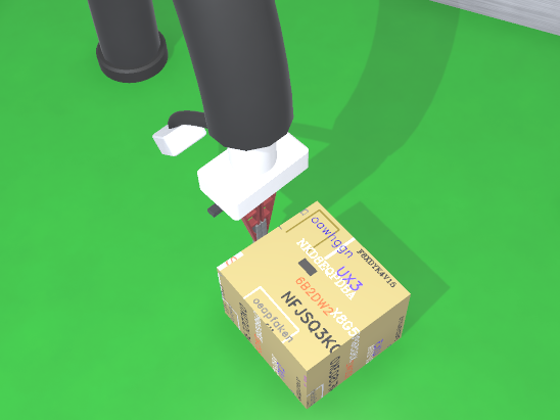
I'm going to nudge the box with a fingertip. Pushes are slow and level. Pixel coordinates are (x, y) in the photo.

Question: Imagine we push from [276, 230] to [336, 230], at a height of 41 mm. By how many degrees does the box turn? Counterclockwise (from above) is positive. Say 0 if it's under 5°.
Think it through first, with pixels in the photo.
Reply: In the photo, it goes mostly right.
The center of mass is at [312, 303].
The push's line passes above the center of mass.
Pushing right, above the center of mass, turns it clockwise.
Answer: -13
